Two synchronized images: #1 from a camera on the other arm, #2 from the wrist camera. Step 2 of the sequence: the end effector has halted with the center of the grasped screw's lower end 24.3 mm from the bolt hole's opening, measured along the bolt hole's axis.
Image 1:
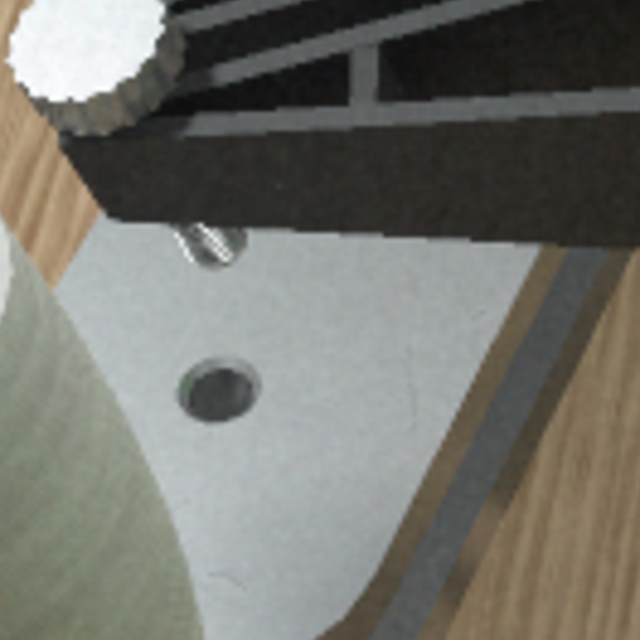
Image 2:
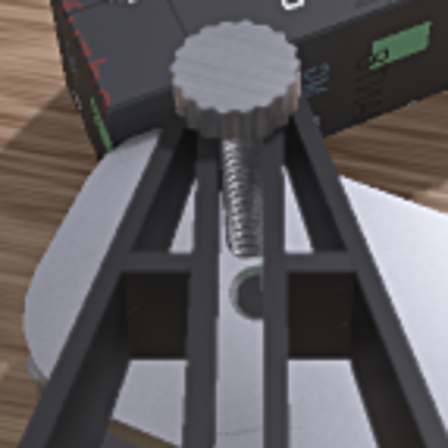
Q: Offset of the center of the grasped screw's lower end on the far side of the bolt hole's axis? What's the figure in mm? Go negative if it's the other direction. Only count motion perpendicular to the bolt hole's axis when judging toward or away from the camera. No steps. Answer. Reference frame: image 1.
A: -2.4
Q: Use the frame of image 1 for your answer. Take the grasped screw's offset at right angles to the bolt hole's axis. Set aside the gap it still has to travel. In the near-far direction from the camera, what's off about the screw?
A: It's too near the camera.
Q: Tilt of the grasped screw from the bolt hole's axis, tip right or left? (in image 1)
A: Right
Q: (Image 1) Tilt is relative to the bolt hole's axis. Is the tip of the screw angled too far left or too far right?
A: Too far right
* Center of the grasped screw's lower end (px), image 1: (219, 245)
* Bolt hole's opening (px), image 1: (219, 389)
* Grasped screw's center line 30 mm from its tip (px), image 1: (94, 46)
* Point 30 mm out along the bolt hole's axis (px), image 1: (159, 199)
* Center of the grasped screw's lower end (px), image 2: (249, 242)
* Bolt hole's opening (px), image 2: (259, 293)
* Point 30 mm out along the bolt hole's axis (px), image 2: (259, 187)
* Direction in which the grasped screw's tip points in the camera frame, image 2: [0.05, 0.76, 0.64]
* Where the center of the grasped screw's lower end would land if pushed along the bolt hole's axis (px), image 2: (250, 323)
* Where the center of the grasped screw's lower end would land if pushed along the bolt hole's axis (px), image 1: (263, 396)
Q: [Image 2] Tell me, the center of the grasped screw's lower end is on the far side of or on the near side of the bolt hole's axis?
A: Near side
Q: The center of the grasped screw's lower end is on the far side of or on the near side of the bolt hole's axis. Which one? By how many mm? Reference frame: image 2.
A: Near side, 4.6 mm
